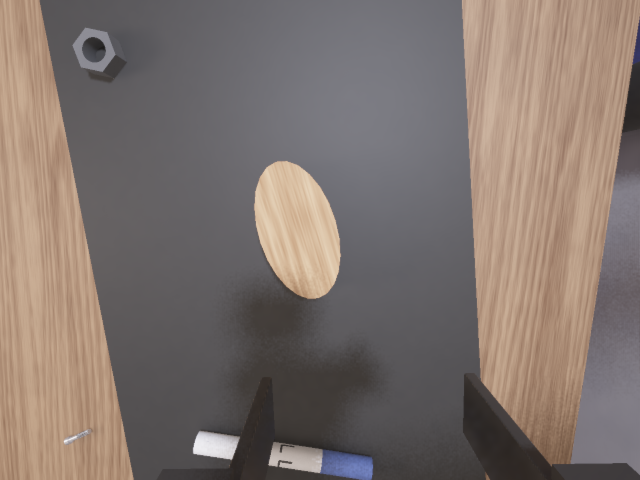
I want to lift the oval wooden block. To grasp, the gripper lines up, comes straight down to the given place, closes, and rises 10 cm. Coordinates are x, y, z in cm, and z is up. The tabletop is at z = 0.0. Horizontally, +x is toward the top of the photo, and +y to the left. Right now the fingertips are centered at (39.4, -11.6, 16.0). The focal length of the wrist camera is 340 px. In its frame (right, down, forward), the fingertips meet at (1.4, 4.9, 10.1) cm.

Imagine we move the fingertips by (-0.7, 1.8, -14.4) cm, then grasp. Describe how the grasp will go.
It slips out as the fingers close.

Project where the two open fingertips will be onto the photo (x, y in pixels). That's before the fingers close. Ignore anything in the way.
(280, 291) and (358, 289)

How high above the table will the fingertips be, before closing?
1.6 cm
